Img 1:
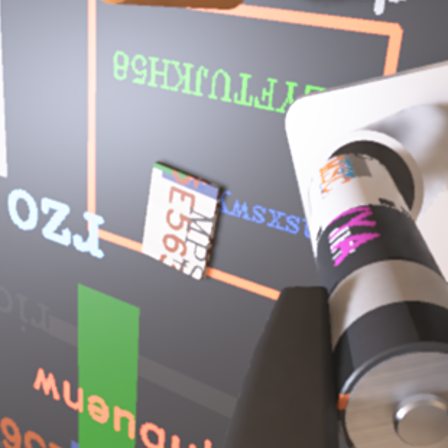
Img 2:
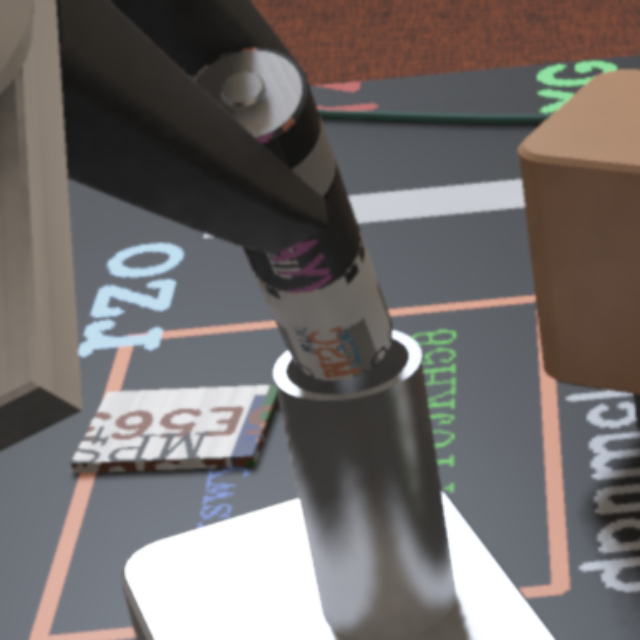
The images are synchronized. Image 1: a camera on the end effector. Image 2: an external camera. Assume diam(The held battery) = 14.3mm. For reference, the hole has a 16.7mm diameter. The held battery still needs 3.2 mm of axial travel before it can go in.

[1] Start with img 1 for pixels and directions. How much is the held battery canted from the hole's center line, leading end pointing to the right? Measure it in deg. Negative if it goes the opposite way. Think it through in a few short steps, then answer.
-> Leading end at (350, 193)
50 mm back along its center line: (421, 414)
If it were straight, that would be at (158, 327)
The difference has a component of 242.2 px to the right
At about 10.56 px/mm, that's 242.2 / 10.56 = 22.9 mm
Its tail end leans asin(22.9 / 50) = 27° that way, so its leading end points to the left
Answer: -27

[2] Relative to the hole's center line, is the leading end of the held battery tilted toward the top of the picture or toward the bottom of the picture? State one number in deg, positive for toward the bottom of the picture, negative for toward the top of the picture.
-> -6

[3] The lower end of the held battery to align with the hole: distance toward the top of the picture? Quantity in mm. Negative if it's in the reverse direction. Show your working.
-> Leading end at (350, 193), hole at (365, 188)
Gap along the axis ≈ 3.2 mm
Pushed straight in, it lands at (357, 189)
Its miss has a component of 1.8 px toward the bottom of the picture
Scale that way ≈ 5.7 px/mm
Offset = 1.8 / 5.7 = 0.3 mm
Answer: +0.3

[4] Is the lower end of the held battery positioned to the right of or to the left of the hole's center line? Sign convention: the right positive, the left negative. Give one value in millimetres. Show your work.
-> Leading end at (350, 193), hole at (365, 188)
Gap along the axis ≈ 3.2 mm
Pushed straight in, it lands at (357, 189)
Its miss has a component of 8.6 px to the left
Scale that way ≈ 5.66 px/mm
Offset = 8.6 / 5.66 = 1.5 mm
Answer: -1.5
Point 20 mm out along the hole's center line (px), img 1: (318, 222)
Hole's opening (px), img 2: (347, 362)
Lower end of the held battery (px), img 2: (340, 336)
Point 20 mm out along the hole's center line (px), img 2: (324, 227)
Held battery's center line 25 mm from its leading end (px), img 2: (297, 226)
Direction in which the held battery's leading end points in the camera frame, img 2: [0.08, 0.48, 0.87]
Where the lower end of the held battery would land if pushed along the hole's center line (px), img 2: (344, 357)

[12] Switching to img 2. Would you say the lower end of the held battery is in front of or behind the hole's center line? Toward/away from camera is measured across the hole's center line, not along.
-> Behind
